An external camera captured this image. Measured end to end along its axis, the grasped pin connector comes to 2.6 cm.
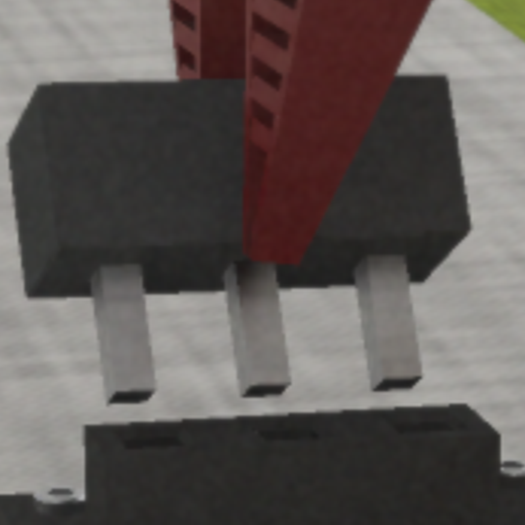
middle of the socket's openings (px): (290, 429)
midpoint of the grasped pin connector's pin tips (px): (265, 390)
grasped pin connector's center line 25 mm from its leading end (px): (227, 120)
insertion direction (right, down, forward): [0.01, 0.95, 0.31]
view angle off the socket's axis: 74.6°
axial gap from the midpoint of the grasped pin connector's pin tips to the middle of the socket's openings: 4 mm
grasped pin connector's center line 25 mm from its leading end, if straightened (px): (267, 101)
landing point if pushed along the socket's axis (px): (265, 431)
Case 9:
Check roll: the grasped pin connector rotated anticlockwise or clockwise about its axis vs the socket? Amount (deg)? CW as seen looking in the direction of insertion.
anticlockwise, 5.2°
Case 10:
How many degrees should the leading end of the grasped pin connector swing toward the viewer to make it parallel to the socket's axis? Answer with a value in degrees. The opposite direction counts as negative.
-31.5
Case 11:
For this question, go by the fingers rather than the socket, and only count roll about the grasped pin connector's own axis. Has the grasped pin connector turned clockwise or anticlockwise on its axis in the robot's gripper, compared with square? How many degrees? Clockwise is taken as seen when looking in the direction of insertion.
anticlockwise, 5.6°
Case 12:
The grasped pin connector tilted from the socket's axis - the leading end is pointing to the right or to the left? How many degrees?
right, 8.2°
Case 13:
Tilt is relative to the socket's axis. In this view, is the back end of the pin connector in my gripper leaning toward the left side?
Yes
